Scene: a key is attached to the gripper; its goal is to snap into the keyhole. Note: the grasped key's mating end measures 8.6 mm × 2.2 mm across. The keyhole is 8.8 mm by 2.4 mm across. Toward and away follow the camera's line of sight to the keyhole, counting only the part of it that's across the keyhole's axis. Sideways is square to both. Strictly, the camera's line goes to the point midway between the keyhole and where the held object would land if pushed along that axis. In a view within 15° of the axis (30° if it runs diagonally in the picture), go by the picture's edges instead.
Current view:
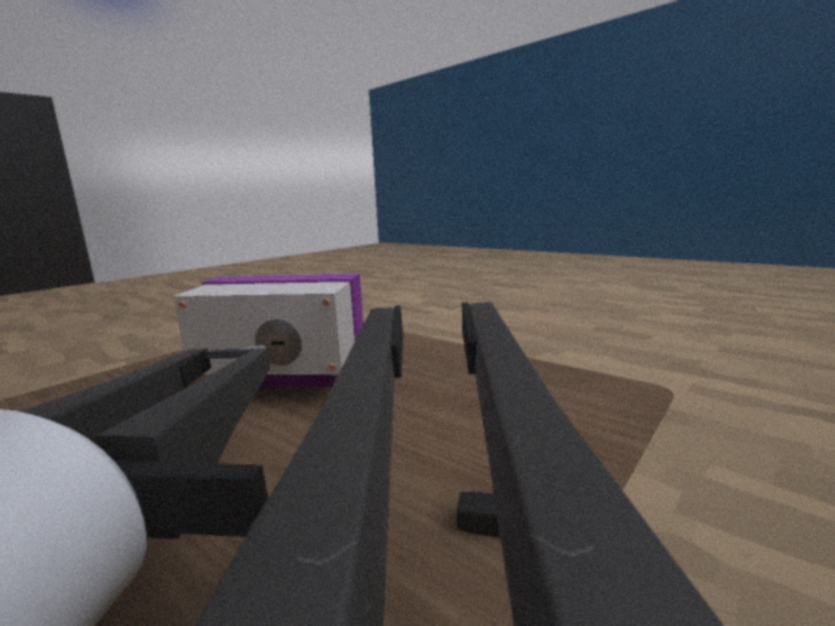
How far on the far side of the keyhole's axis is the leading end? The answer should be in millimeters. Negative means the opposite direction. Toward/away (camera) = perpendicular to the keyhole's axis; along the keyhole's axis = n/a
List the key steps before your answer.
Leading end at (263, 347), keyhole at (278, 342)
Gap along the axis ≈ 14.9 mm
Pushed straight in, it lands at (273, 339)
Its miss has a component of 1.1 px to the far side
Scale that way ≈ 1.43 px/mm
Offset = 1.1 / 1.43 = 0.8 mm
So: 0.8
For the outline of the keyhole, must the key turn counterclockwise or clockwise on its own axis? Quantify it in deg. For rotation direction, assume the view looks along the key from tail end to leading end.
0 deg
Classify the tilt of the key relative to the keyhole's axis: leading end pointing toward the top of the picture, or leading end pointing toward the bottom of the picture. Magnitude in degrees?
Down, 10 deg
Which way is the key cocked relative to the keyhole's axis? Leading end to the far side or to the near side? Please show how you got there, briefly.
Leading end at (263, 347)
50 mm back along its center line: (222, 354)
If it were straight, that would be at (217, 381)
The difference has a component of 19.1 px to the near side
At about 1.79 px/mm, that's 19.1 / 1.79 = 10.7 mm
Its tail end leans asin(10.7 / 50) = 12° that way, so its leading end points to the far side
So: Far side
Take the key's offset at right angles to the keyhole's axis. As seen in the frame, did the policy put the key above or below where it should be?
Above
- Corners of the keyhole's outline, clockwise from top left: (271, 341), (284, 341), (285, 344), (271, 344)
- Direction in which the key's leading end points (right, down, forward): [0.04, 0.01, 1.00]
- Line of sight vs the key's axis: 22 deg
